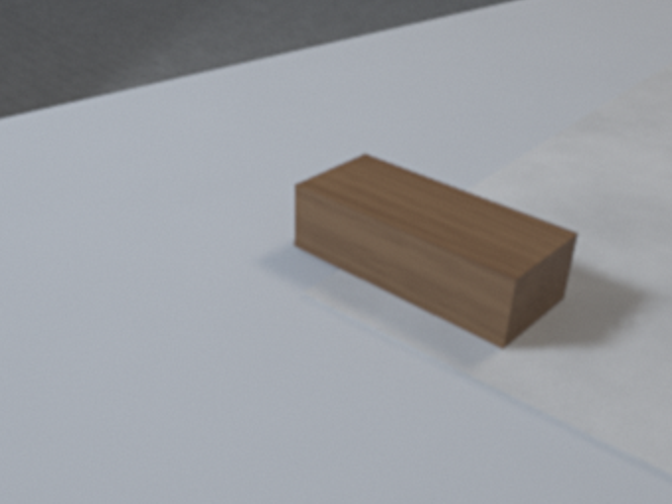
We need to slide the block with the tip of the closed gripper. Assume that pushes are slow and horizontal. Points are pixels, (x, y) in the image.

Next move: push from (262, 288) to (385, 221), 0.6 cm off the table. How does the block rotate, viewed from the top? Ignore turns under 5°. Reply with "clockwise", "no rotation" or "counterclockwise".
clockwise
